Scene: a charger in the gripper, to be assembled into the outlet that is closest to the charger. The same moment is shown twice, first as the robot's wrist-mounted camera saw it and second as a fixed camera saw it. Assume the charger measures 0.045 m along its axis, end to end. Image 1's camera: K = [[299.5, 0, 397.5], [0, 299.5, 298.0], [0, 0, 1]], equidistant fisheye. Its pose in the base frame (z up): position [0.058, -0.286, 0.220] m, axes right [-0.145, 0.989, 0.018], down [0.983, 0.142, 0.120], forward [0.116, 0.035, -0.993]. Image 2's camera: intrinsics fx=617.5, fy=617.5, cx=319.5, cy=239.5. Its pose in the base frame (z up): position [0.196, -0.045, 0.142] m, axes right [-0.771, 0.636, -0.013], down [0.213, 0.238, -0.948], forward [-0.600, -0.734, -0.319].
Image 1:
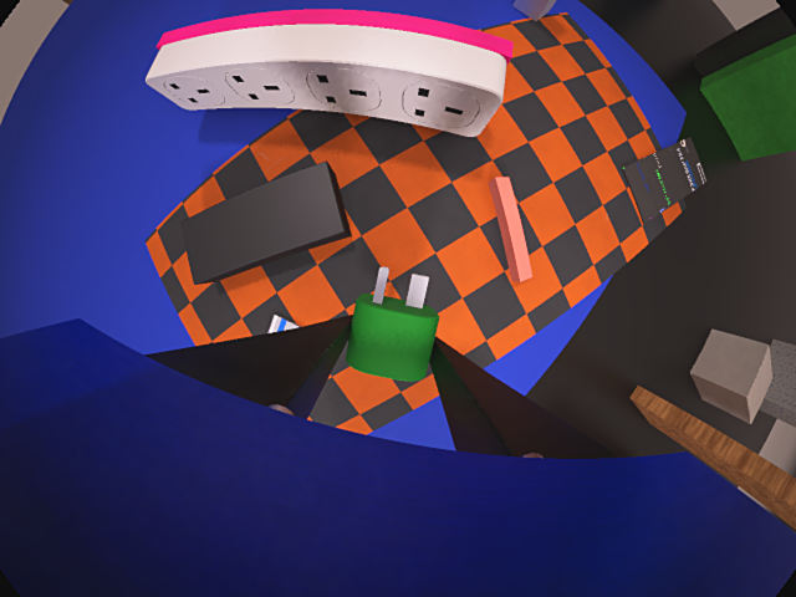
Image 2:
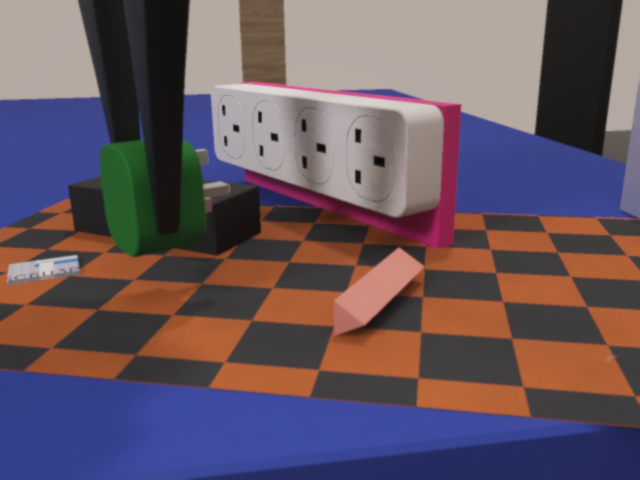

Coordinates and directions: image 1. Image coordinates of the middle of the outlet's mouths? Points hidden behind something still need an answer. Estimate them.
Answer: (439, 107)
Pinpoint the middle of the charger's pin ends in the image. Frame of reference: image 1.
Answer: (404, 271)
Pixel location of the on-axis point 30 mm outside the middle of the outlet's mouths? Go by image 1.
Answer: (429, 157)
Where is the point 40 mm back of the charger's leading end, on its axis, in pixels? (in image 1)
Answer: (387, 352)
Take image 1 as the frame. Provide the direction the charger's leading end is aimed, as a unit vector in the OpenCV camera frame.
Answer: [0.21, -0.97, -0.12]
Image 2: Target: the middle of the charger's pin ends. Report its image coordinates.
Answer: (218, 184)
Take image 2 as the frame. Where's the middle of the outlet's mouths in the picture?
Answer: (369, 159)
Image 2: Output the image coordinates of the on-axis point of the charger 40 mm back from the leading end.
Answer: (129, 199)
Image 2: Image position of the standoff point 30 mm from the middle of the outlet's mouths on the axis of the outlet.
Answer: (323, 166)
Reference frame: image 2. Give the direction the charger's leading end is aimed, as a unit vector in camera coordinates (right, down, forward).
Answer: [0.81, -0.20, 0.55]
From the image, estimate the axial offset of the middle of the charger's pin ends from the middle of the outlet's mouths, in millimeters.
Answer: 87.4 mm
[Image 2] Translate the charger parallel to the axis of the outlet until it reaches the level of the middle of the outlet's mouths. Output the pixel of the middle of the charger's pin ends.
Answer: (369, 159)
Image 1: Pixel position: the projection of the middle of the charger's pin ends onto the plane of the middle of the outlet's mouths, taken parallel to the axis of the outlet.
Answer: (439, 107)
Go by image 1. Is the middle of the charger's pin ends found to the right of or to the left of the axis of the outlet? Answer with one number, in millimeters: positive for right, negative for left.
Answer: 0.1
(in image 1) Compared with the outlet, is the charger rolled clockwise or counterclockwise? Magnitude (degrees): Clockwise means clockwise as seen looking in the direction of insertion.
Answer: 0 degrees
